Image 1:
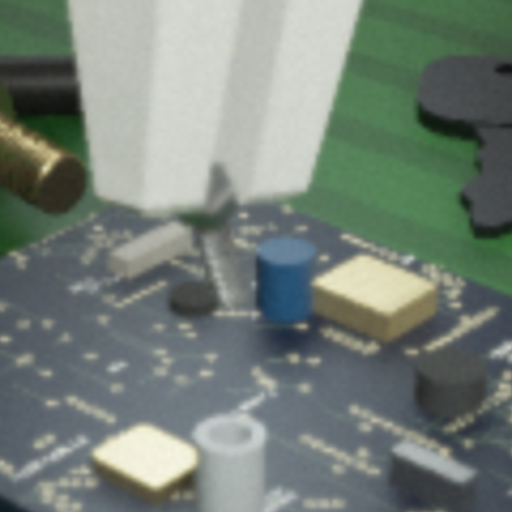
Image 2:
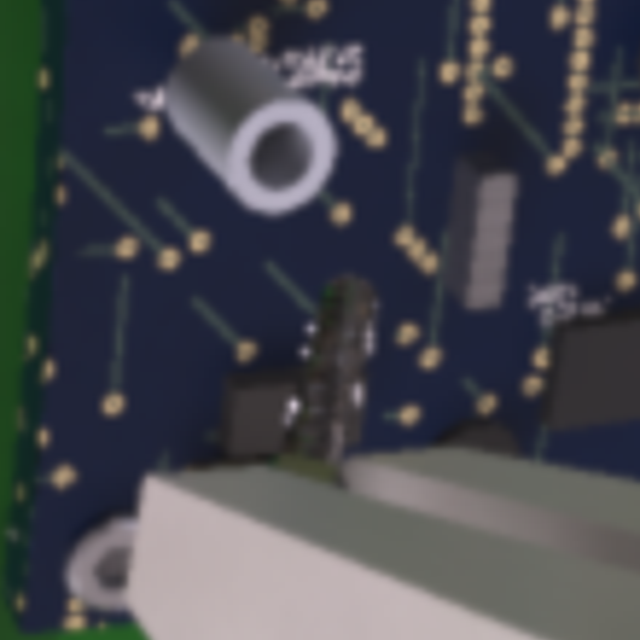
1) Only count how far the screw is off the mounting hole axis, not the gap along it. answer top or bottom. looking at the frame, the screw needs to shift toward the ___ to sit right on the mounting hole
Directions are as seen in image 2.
top
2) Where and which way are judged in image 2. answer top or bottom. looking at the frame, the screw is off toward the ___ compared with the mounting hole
bottom
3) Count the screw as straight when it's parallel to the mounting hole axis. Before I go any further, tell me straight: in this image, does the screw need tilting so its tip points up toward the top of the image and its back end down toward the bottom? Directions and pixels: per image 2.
No
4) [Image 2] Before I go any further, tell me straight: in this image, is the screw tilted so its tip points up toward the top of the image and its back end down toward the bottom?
Yes
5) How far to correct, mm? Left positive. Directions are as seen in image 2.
-1.8 mm
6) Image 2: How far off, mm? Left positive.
1.8 mm
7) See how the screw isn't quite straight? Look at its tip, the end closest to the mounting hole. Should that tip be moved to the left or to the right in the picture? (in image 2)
Left
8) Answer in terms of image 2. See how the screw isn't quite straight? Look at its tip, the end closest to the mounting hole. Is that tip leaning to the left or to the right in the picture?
Right
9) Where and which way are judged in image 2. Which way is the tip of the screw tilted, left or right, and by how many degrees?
Right, 26 degrees
